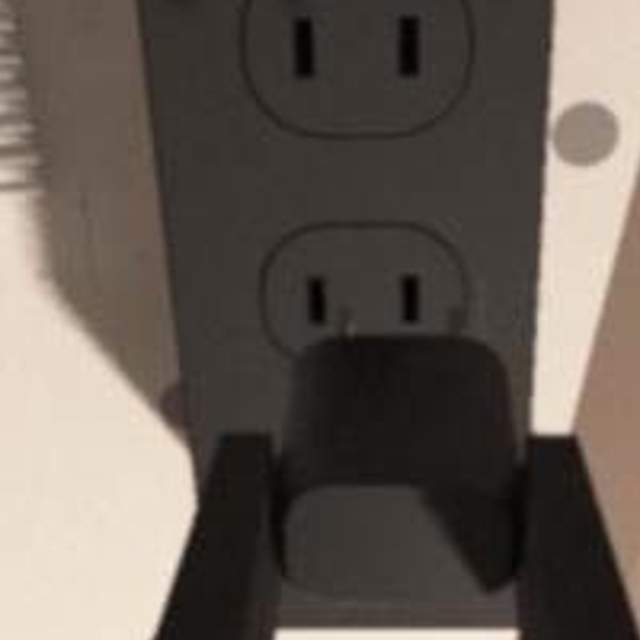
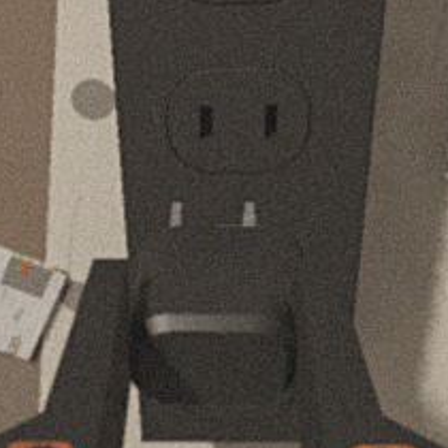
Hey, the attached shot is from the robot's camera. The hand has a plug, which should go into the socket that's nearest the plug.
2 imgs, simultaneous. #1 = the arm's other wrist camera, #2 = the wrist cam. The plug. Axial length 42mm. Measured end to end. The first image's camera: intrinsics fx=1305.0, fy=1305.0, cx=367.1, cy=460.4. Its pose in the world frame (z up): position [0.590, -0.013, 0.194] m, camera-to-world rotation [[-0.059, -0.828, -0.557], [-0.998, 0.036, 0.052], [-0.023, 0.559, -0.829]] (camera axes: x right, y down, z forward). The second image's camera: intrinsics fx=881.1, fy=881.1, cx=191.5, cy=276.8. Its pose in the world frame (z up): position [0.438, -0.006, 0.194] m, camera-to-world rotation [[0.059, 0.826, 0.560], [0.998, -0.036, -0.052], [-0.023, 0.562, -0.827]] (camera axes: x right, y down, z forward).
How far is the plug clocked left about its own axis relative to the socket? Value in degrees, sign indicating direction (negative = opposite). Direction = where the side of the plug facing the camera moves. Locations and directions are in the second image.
-1
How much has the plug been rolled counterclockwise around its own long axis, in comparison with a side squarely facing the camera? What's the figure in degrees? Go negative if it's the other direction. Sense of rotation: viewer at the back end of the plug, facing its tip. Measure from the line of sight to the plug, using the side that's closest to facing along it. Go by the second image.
0
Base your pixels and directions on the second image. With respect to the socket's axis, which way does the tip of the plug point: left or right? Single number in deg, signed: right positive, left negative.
0
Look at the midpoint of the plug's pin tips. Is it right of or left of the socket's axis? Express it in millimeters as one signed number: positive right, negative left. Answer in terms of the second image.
-5.1
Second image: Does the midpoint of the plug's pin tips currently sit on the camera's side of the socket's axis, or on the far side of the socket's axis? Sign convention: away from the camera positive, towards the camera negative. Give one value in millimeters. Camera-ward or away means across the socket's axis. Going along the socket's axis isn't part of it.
7.8
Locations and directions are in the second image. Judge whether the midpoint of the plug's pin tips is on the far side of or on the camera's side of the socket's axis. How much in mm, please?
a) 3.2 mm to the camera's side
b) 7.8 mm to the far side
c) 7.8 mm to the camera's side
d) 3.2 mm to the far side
b
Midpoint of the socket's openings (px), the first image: x=363, y=300
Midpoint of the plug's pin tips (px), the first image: x=398, y=328
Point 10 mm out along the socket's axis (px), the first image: x=361, y=335
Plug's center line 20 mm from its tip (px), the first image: x=398, y=419
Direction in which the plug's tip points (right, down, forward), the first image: [0.02, -0.56, 0.83]
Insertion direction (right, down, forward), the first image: [0.02, -0.56, 0.83]
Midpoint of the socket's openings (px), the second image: x=238, y=122
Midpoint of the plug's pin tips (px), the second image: x=213, y=217
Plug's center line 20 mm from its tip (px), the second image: x=212, y=280
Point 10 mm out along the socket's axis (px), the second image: x=239, y=145
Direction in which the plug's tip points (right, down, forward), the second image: [0.02, -0.56, 0.83]
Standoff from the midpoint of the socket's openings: 22.9 mm
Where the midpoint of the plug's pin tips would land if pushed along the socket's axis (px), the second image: x=213, y=159
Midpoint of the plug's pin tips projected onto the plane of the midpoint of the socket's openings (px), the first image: x=399, y=246
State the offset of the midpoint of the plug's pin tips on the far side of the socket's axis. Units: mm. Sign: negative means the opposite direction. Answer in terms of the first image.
-8.1
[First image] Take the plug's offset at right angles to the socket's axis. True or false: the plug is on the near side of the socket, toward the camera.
True
